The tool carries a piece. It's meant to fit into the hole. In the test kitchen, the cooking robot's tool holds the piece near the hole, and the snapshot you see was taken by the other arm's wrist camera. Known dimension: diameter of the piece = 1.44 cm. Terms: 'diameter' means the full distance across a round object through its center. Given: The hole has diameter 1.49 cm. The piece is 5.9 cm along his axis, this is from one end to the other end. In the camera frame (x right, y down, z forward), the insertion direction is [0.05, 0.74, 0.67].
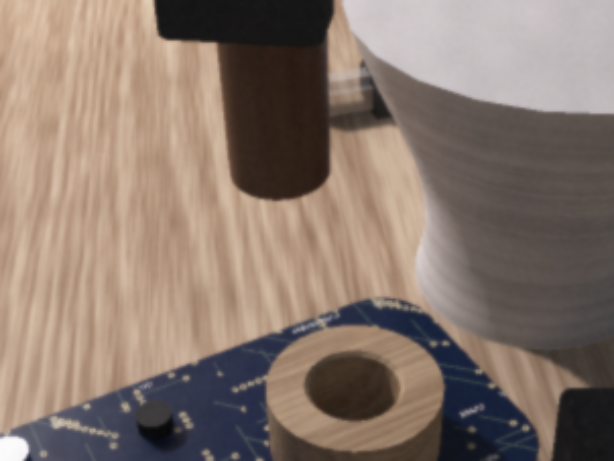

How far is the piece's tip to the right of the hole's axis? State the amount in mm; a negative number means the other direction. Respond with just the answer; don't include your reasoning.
-10

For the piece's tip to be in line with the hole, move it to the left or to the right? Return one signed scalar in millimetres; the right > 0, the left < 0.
10

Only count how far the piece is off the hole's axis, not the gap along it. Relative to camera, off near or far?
Far

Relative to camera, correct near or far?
Near

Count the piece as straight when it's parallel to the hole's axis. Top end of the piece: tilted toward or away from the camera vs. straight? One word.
toward

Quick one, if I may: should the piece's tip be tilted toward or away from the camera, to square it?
Toward
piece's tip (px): (280, 169)
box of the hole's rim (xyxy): [308, 353, 400, 417]
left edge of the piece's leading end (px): (229, 171)
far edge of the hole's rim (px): (352, 353)
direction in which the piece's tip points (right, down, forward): [0.05, 0.71, 0.70]
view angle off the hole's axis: 45 deg
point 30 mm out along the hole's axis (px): (354, 237)
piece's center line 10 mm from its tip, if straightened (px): (276, 107)
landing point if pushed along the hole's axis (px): (291, 366)
